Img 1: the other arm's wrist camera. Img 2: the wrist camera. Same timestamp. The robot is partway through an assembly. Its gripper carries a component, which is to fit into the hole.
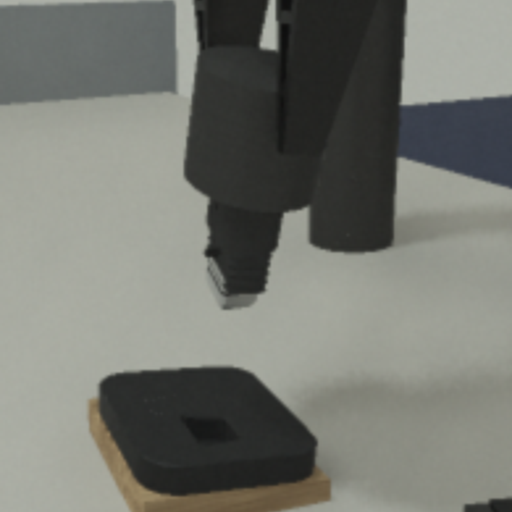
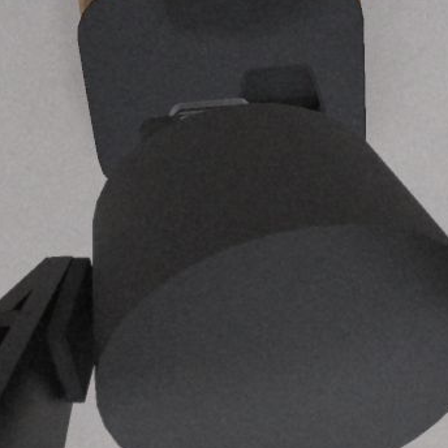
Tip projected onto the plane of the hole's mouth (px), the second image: (216, 66)
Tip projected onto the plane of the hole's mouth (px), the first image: (222, 405)
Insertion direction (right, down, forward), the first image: [-0.08, 0.94, 0.34]
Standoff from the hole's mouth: 37.4 mm

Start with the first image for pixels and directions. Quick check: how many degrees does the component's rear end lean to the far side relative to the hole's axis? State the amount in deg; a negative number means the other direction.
-10
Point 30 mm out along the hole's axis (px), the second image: (286, 145)
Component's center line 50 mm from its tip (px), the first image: (255, 141)

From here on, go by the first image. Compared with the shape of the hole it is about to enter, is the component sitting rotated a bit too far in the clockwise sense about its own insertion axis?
Yes

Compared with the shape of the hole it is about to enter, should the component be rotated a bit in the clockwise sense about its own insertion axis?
No
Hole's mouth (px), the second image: (279, 94)
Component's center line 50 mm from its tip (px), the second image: (264, 271)

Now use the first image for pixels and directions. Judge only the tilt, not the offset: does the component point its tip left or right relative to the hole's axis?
Left

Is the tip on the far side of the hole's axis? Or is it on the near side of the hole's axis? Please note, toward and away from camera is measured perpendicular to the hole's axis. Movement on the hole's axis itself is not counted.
Far side

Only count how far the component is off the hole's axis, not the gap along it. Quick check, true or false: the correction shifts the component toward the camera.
True
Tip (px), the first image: (231, 296)
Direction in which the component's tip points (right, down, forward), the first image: [-0.14, 0.85, 0.50]

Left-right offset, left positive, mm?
-2.5 mm
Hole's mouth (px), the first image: (212, 427)
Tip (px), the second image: (209, 127)
